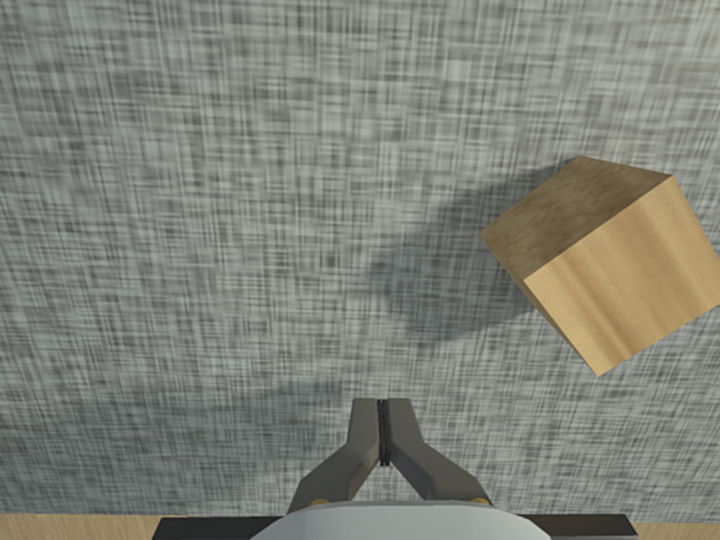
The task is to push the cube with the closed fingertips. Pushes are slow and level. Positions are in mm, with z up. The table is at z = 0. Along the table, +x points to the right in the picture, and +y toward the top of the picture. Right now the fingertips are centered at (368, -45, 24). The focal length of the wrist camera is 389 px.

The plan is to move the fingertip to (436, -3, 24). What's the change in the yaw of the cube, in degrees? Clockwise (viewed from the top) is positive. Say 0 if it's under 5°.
-40

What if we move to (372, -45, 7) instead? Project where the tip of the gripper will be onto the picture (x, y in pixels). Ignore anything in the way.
(390, 378)

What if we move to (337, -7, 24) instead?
(289, 317)

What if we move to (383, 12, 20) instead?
(435, 256)
